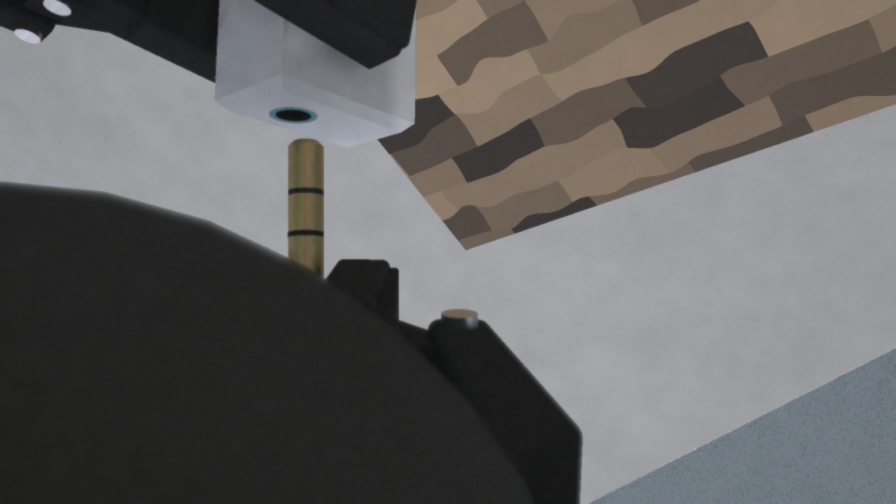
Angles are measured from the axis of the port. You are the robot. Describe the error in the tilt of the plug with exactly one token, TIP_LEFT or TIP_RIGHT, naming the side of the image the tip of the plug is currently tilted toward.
TIP_LEFT
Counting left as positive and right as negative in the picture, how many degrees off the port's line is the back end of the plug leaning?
-2°
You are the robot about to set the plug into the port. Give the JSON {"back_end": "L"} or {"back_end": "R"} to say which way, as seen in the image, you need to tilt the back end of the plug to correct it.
{"back_end": "L"}
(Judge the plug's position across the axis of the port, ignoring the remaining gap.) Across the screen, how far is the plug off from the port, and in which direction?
2 mm to the right
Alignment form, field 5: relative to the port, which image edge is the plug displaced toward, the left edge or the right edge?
Right edge
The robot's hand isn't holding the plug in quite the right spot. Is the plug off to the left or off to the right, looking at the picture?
It's off to the right.
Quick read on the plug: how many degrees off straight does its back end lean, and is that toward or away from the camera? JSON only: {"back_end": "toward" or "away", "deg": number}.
{"back_end": "away", "deg": 3}
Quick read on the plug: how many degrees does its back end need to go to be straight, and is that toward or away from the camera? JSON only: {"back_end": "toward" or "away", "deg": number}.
{"back_end": "toward", "deg": 3}
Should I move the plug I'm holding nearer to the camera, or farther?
I should move it farther.
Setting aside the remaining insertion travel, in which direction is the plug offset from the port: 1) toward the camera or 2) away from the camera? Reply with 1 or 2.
1
